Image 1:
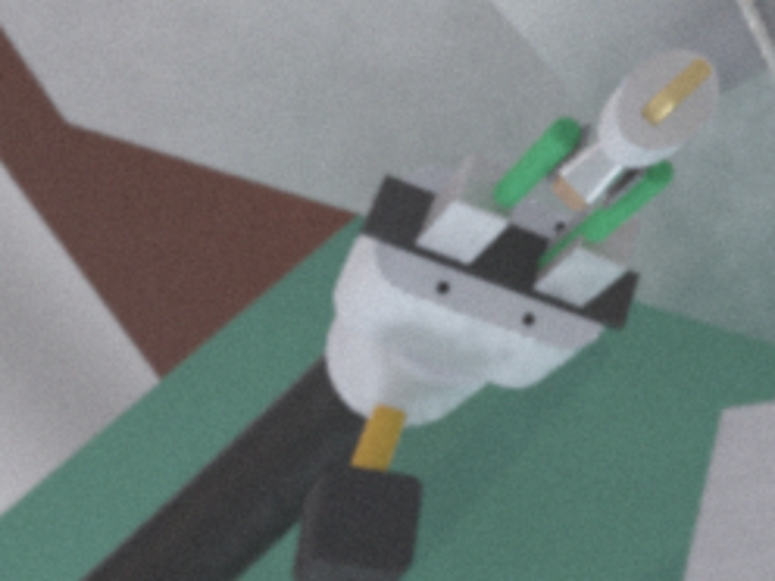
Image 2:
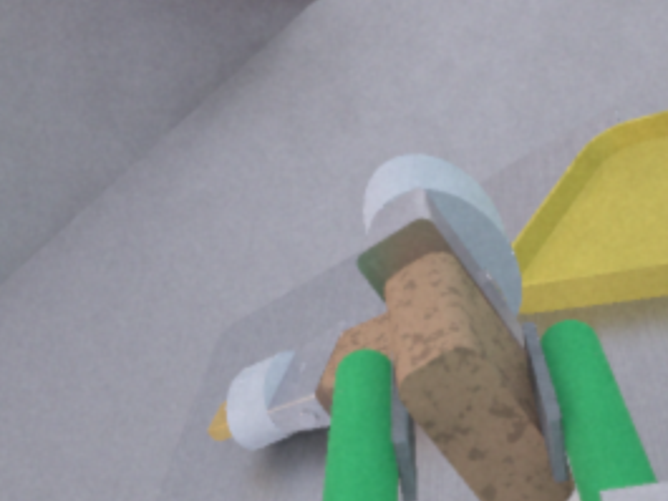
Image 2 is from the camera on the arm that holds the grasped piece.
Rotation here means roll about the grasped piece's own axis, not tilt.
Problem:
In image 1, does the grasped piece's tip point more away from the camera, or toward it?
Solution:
Toward
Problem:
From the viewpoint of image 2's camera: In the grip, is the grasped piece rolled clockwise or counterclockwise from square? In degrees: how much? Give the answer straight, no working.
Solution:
Counterclockwise, 24.7°
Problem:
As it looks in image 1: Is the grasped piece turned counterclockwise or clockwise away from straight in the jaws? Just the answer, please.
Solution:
Clockwise
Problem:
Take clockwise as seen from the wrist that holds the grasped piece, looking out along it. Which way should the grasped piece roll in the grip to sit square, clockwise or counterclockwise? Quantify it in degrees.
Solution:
Clockwise, 24.7°
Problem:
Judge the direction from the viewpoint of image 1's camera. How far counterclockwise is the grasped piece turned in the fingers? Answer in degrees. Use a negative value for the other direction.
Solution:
-24.7
